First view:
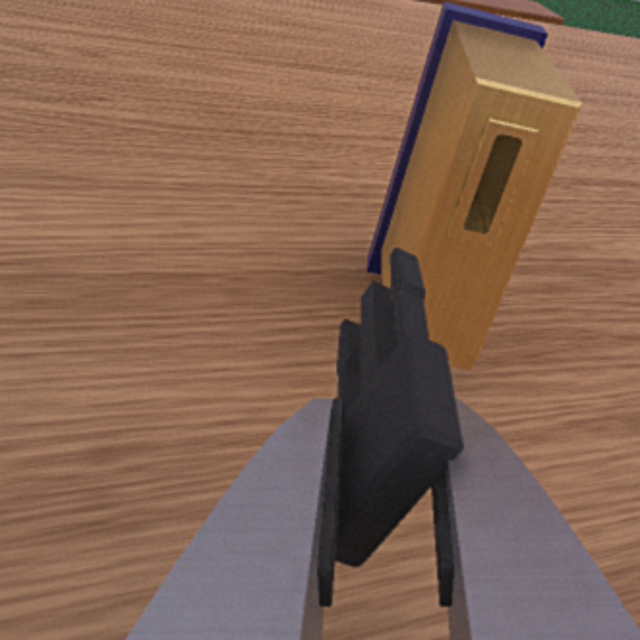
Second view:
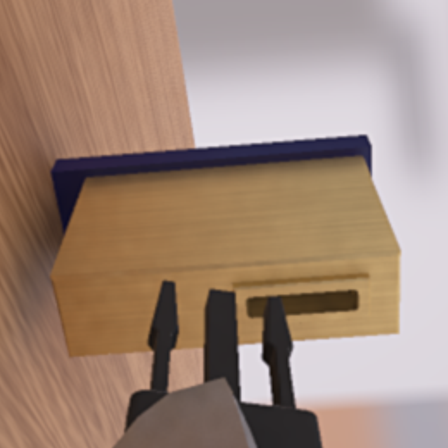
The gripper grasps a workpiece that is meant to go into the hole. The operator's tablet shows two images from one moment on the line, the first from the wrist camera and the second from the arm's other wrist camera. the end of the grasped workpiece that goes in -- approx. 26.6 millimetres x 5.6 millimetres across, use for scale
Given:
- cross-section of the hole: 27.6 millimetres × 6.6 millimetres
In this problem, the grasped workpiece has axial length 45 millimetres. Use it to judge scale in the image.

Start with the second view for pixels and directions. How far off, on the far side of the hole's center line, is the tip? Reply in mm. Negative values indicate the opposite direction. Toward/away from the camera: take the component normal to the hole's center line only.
-23.9
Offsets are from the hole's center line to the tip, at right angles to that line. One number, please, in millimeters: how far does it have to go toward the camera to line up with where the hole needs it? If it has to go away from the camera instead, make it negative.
-23.9 mm
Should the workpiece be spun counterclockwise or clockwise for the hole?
Counterclockwise
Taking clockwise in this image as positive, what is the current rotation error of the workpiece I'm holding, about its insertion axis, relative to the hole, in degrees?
+16°
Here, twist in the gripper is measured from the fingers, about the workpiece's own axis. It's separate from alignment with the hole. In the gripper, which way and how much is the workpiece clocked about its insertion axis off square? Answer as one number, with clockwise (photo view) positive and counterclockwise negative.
31°
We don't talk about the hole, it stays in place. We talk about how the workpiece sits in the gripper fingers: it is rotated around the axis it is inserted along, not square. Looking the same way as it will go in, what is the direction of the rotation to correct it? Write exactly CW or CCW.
CCW
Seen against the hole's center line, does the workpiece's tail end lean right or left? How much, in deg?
right, 1°
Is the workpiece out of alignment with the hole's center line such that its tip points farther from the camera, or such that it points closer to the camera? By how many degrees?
closer, 2°
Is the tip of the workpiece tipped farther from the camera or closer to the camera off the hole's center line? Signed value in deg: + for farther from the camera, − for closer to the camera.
-2
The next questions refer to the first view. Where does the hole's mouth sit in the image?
[492, 185]
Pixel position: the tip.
[377, 292]
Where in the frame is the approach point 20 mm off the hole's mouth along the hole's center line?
[507, 235]
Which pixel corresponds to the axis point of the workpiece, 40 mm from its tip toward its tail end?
[386, 472]
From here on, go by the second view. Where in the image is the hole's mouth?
[302, 304]
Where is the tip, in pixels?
[219, 299]
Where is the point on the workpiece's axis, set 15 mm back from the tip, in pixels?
[221, 359]
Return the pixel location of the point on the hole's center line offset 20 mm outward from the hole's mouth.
[312, 368]
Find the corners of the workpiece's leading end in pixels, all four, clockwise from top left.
[162, 279], [281, 296], [275, 317], [158, 301]
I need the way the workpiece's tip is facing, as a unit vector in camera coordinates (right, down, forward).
[-0.02, -0.42, 0.91]
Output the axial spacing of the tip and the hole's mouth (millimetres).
23.8 mm
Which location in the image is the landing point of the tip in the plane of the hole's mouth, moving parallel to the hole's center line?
[220, 228]
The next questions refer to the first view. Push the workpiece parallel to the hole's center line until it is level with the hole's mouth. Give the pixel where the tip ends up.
[378, 226]
